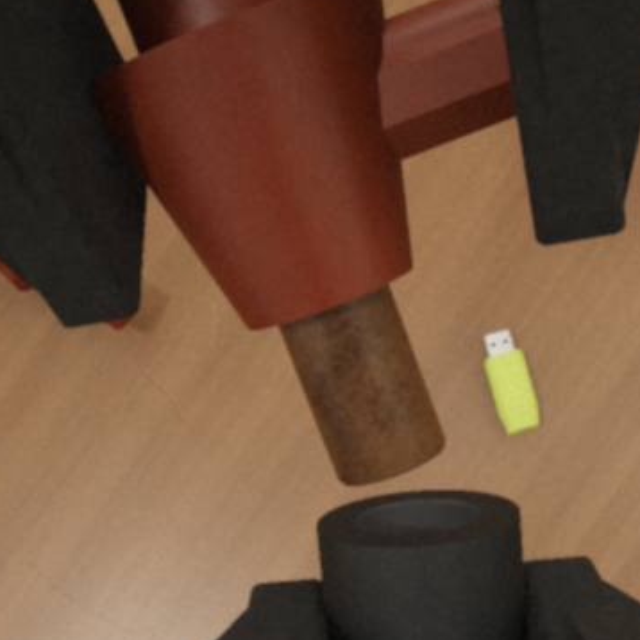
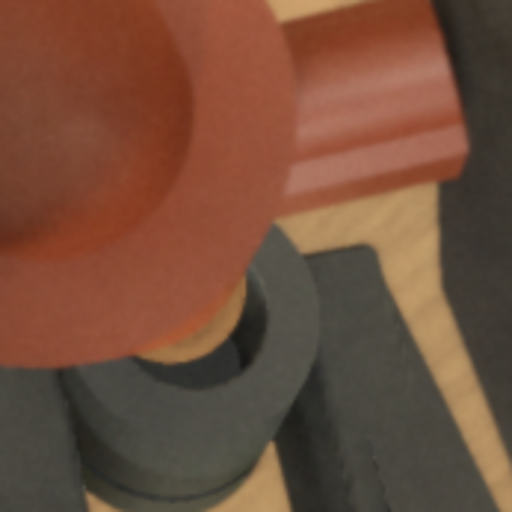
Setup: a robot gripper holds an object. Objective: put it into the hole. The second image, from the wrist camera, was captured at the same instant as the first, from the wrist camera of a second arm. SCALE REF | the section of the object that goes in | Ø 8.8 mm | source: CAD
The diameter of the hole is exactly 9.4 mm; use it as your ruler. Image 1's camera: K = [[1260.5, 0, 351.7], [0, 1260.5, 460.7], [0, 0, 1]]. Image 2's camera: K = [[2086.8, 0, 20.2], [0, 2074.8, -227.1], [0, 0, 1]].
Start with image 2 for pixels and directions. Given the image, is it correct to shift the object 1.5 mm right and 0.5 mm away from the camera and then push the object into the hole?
No. Swing the object's back end 13° right and 9° away from the camera, pivoting on its tip. Then make that move, and slide it straight in.
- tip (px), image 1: [393, 463]
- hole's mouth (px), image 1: [417, 516]
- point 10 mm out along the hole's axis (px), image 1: [407, 388]
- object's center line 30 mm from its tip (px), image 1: [248, 80]
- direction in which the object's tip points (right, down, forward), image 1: [0.35, 0.91, 0.22]
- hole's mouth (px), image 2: [190, 310]
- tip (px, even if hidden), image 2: [172, 288]
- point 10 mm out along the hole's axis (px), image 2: [208, 258]
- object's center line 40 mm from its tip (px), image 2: [14, 67]
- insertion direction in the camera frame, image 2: [-0.03, 0.52, 0.85]
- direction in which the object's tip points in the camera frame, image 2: [0.23, 0.45, 0.86]
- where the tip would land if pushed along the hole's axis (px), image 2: [165, 310]
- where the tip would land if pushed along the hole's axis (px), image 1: [397, 517]
